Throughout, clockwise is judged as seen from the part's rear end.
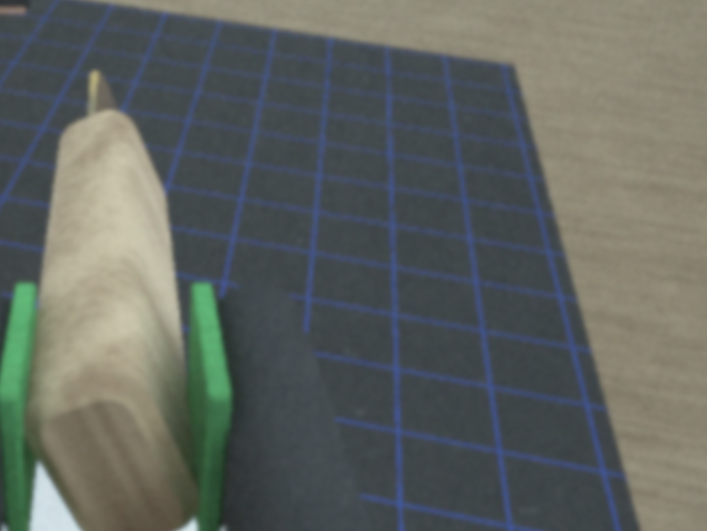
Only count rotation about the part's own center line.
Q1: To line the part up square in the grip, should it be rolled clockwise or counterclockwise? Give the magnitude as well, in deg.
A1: 24° clockwise
